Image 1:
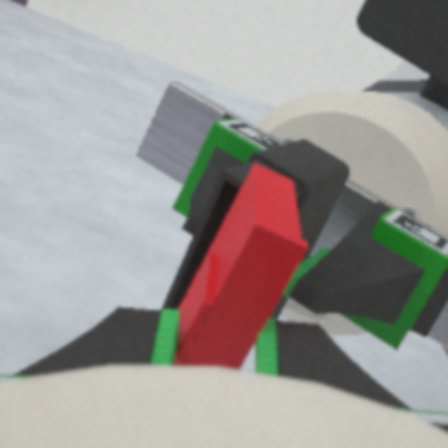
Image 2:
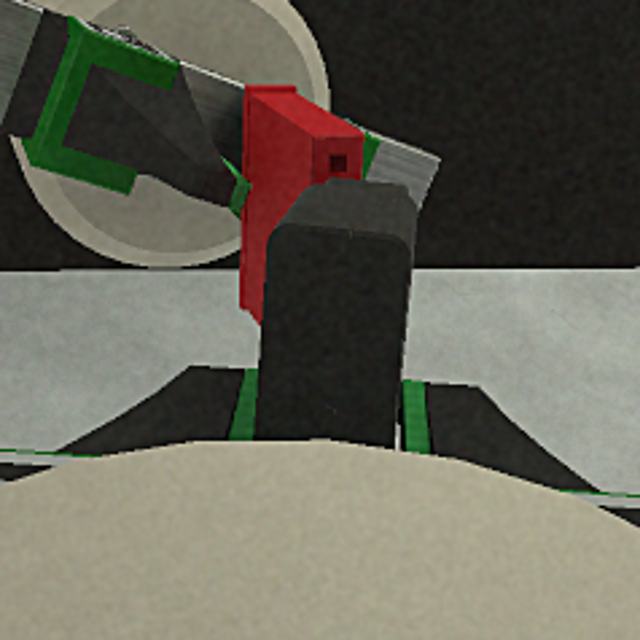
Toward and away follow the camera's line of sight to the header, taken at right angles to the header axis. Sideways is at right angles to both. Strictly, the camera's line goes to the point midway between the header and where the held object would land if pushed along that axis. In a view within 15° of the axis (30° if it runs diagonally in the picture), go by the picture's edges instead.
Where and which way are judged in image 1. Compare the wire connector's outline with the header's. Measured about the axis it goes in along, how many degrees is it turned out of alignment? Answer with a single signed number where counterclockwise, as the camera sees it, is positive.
-3 degrees

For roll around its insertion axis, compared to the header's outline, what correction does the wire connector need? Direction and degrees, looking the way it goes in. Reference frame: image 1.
Counterclockwise 3°

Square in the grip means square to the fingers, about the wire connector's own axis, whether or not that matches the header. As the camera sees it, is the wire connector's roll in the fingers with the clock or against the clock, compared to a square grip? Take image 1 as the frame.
with the clock

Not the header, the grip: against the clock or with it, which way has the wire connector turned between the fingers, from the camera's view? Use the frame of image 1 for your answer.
with

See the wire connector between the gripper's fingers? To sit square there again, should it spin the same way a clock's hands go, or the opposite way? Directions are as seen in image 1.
It should spin the opposite way to a clock's hands, by 21°.

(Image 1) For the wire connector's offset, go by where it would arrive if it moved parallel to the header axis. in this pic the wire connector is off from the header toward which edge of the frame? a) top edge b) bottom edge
a

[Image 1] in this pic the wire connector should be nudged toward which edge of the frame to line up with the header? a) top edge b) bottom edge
b

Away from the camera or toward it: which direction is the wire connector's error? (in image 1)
Toward the camera.

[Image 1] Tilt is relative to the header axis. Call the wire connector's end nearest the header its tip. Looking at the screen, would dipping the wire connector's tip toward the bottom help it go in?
Yes

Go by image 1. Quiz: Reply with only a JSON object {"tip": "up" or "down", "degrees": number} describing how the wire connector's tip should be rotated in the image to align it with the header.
{"tip": "down", "degrees": 21}

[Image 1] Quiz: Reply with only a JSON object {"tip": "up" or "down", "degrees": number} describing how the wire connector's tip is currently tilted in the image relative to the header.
{"tip": "up", "degrees": 21}

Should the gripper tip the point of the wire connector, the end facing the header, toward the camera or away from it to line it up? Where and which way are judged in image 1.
Toward the camera

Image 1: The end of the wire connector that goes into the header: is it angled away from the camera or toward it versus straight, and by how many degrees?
Away from the camera, 20°
